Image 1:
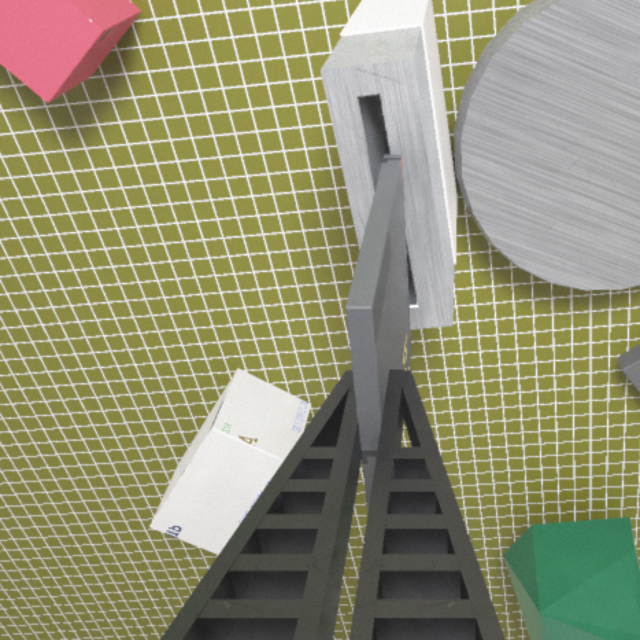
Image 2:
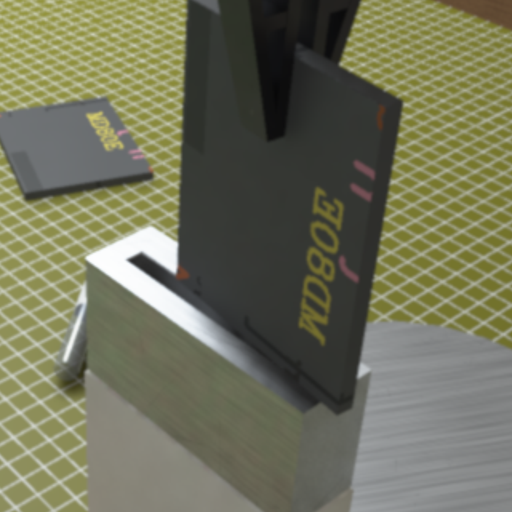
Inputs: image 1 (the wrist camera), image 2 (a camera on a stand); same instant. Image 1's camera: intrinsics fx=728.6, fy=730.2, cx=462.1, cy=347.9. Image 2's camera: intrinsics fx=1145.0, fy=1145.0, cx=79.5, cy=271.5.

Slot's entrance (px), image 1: (389, 210)
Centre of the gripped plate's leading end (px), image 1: (399, 258)
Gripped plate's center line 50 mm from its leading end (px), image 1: (382, 366)
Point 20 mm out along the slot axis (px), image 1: (382, 245)
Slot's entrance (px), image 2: (215, 311)
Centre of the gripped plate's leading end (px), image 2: (257, 339)
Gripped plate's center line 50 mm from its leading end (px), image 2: (275, 149)
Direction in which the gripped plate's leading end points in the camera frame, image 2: [0.02, 0.80, 0.59]
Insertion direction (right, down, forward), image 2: [0.02, 0.80, 0.59]
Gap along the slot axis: 0 mm
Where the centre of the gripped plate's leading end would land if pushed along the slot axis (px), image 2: (257, 339)
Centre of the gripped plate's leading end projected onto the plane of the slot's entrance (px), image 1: (399, 257)
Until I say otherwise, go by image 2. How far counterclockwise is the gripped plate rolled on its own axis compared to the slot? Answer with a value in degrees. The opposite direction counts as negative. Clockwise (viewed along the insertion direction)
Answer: -7
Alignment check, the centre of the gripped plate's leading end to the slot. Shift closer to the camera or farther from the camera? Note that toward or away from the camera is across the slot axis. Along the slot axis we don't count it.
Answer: Farther
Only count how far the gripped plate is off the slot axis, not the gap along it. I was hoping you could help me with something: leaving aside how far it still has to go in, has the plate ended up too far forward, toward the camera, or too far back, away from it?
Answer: forward
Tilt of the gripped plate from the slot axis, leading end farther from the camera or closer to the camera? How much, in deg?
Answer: 0°
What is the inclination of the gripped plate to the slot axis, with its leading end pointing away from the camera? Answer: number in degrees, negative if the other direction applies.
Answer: 0
